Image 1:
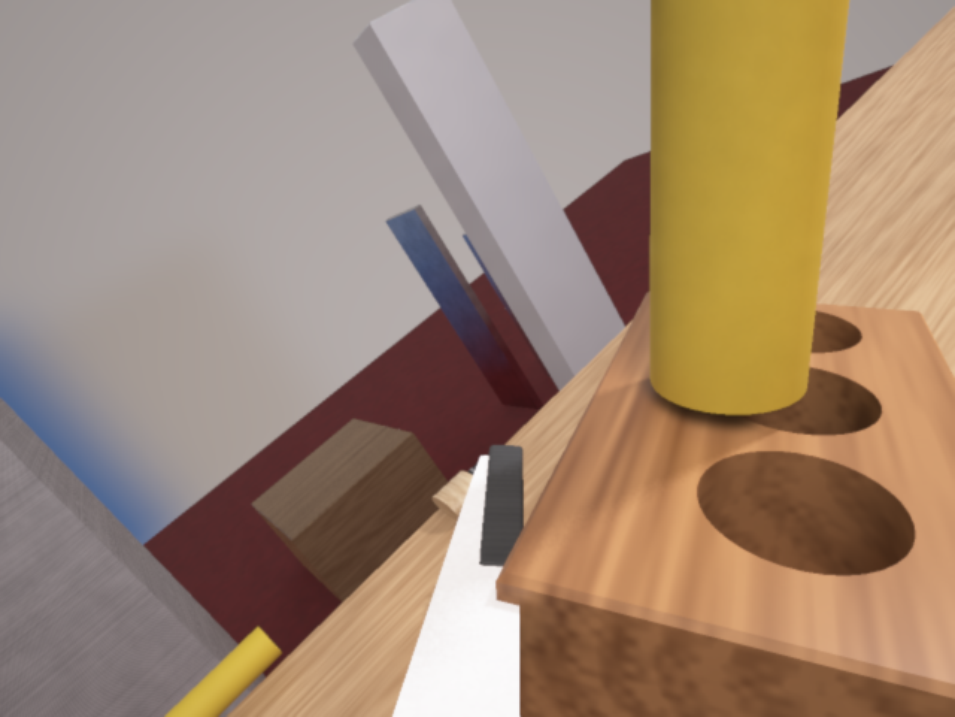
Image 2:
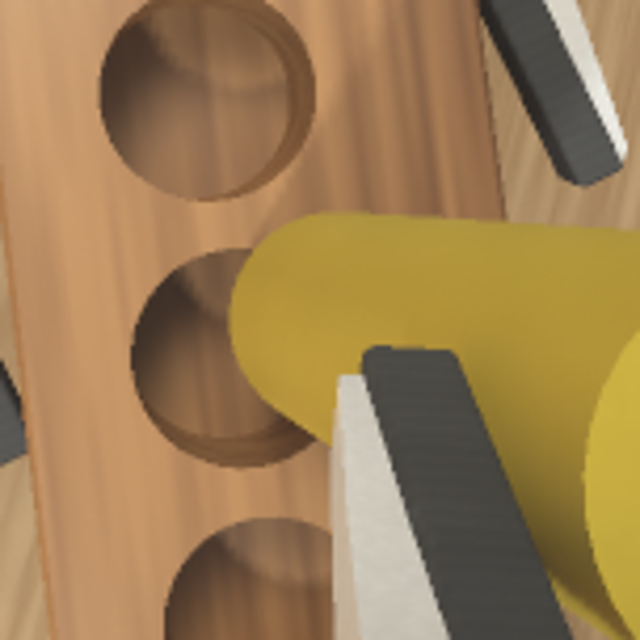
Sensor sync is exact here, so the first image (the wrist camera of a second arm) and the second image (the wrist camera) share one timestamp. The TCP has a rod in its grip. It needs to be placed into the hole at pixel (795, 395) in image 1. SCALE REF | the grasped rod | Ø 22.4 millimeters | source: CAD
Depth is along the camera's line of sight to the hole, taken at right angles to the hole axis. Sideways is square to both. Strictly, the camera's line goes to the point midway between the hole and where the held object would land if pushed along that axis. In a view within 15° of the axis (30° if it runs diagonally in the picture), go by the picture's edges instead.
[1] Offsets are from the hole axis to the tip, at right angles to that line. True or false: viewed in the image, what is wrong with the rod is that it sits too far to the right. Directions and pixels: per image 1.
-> False
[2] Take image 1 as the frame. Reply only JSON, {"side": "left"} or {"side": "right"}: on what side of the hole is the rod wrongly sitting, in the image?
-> {"side": "left"}
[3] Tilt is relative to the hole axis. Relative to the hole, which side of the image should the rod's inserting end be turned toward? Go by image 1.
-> Left
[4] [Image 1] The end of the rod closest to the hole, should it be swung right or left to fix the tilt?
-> It should be swung left.
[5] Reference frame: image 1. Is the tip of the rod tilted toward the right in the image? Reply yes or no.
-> yes
